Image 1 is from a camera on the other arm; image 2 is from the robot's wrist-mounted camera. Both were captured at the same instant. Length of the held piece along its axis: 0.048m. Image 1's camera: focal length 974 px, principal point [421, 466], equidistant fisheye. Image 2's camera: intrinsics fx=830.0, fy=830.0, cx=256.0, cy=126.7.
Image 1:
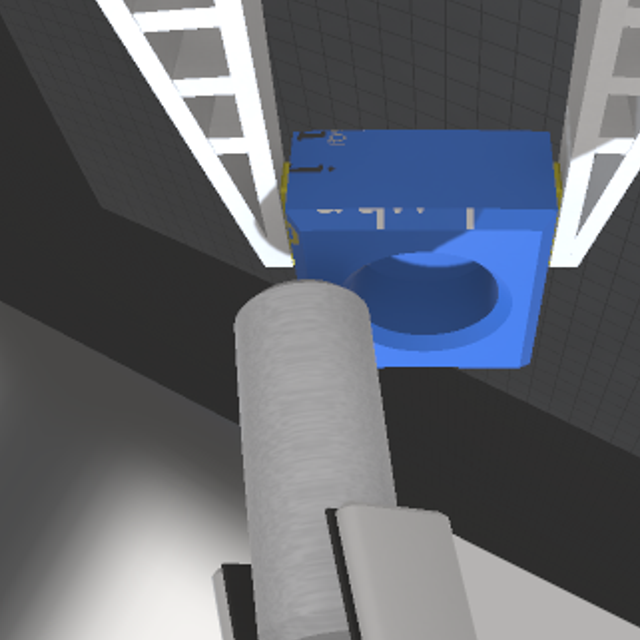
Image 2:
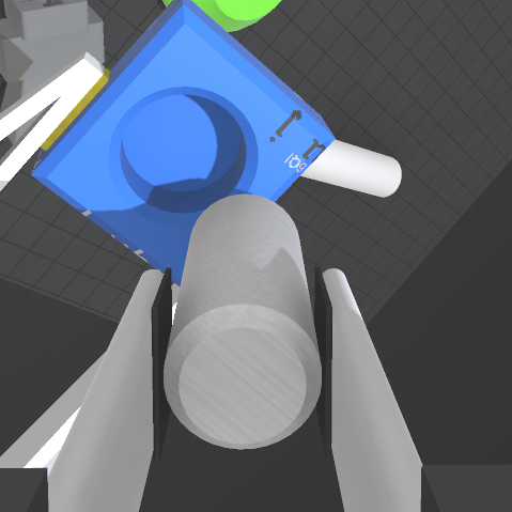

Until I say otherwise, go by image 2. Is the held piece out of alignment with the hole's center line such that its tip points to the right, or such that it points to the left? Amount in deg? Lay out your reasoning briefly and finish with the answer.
Tip at [244, 243]
30 mm back along its center line: [243, 318]
If it were straight, that would be at [266, 337]
The difference has a component of 19.4 px to the left
At about 7.24 px/mm, that's 19.4 / 7.24 = 2.7 mm
Its rear end leans asin(2.7 / 30) = 5° that way, so its tip points to the right
So: 5 deg right
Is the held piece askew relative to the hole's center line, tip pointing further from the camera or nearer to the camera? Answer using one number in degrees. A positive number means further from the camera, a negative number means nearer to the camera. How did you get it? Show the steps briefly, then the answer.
If it were straight, the held piece would be seen about 26° from end-on
It's seen about 20° from end-on
Its rear end leans 26 - 20 = 6° nearer to the camera, so its tip points further from the camera
So: 6
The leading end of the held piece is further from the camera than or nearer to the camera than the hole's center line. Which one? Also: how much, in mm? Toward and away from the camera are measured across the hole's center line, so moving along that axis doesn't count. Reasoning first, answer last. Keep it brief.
Image 2: tip at [244, 243], hole at [184, 159]
Image 1: tip at [300, 310], hole at [424, 305]
Let g be the gap along the axis, d the offset away from image 2's camera, and s the offset to the right in image 2
s ≈ 7.9 mm
In image 2 it looks 15.4 mm out along the axis: 0.34 g + 0.94 d - 0.08 s = 15.4
In image 1 it looks 0.6 mm out along the axis: 0.83 g - 0.36 d + 0.44 s = 0.6
Solving: g = 3.4 mm, d = 15.8 mm
So: 15.8 mm further
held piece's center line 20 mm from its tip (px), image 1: [314, 437]
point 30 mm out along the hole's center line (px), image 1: [424, 497]
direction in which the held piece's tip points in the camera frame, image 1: [-0.14, -0.90, 0.41]
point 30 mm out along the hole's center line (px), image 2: [190, 234]
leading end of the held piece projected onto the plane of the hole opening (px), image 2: [242, 234]
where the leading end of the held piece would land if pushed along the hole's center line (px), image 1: [302, 290]
